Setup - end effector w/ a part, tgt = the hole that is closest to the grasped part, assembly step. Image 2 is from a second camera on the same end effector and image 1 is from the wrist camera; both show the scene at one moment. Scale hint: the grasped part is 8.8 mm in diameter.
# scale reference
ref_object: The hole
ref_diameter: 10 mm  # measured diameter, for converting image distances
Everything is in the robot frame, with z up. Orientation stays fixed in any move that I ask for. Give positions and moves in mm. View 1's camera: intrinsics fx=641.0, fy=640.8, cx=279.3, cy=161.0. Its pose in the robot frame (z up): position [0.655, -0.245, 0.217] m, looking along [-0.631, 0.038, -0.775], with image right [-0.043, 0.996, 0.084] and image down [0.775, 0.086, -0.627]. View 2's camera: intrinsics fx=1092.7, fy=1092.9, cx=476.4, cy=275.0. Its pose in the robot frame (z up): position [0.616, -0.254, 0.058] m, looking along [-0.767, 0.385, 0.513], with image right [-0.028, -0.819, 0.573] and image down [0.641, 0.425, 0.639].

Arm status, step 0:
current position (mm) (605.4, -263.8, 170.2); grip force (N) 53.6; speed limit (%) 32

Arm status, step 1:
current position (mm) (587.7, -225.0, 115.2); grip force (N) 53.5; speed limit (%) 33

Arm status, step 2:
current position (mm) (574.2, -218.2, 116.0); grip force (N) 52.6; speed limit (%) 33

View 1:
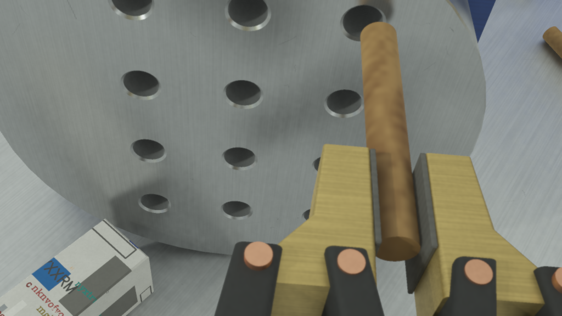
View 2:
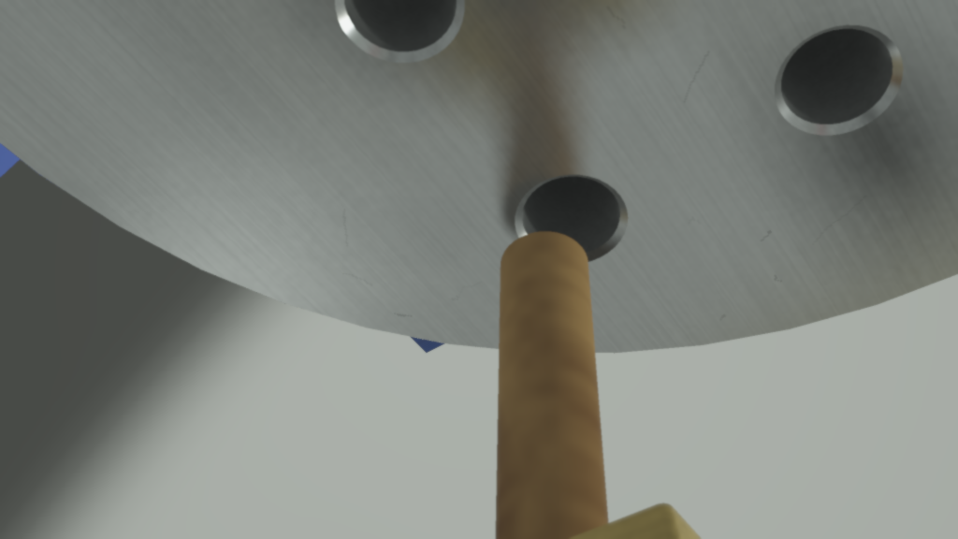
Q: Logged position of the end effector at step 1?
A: (587.7, -225.0, 115.2)
